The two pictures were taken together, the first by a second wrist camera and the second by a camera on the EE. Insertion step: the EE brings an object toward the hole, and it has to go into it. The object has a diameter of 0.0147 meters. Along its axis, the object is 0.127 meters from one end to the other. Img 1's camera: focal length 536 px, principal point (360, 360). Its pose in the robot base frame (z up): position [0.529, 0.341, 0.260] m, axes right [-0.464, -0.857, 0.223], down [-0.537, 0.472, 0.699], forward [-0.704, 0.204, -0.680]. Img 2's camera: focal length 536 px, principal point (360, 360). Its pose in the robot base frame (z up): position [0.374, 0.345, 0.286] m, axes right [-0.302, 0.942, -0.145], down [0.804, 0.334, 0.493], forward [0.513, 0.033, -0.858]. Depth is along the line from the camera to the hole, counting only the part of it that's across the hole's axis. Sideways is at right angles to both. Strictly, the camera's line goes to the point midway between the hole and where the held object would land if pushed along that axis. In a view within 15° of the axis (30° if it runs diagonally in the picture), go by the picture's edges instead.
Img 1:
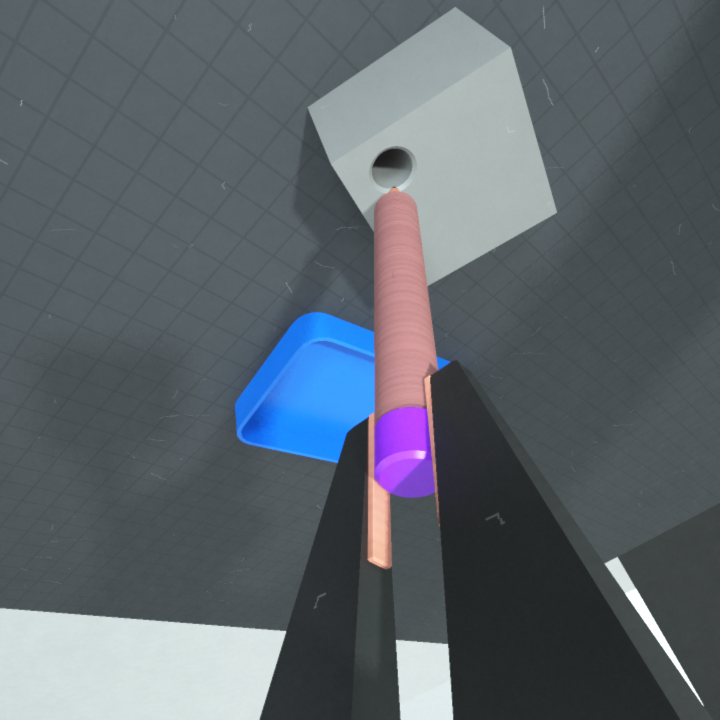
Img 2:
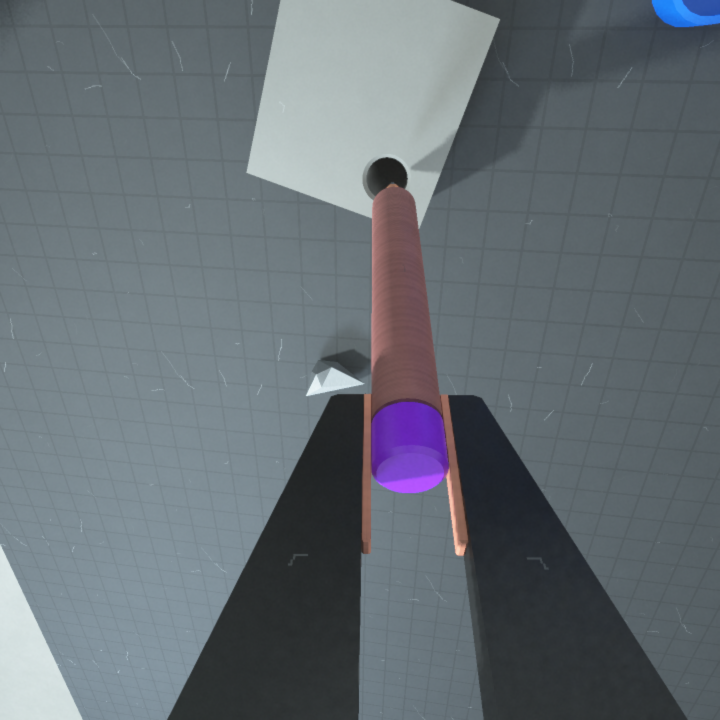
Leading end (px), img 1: (394, 188)
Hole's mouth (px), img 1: (393, 170)
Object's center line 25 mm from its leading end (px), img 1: (396, 221)
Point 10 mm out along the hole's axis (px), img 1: (400, 183)
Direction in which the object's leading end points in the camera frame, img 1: [0.02, -0.67, 0.74]
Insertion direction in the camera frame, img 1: [-0.22, -0.70, 0.68]
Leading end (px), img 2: (392, 184)
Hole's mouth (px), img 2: (386, 179)
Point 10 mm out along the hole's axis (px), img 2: (383, 185)
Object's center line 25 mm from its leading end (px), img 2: (394, 217)
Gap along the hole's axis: 8.6 mm
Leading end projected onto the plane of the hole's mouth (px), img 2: (394, 179)
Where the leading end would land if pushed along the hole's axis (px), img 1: (388, 177)
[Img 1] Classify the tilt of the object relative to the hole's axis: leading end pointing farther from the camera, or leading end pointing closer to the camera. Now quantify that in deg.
10 degrees farther
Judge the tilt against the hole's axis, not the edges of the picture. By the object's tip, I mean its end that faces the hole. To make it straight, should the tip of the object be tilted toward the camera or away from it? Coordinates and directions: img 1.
The tip should be tilted 10° toward the camera.
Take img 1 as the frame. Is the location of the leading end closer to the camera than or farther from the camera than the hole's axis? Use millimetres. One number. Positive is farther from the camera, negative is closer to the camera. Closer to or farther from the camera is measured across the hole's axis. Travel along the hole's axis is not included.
1.1
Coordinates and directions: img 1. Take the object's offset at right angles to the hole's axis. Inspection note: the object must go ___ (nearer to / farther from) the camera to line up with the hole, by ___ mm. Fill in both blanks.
Nearer to, 1.1 mm
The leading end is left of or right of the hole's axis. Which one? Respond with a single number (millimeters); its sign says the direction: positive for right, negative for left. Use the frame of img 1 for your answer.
-2.8
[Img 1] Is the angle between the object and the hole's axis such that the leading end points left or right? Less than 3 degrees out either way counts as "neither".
Right
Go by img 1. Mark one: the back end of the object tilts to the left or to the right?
left
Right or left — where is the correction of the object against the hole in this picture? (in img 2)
Left
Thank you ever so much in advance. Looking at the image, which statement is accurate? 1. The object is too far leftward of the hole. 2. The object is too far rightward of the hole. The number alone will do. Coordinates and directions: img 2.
2
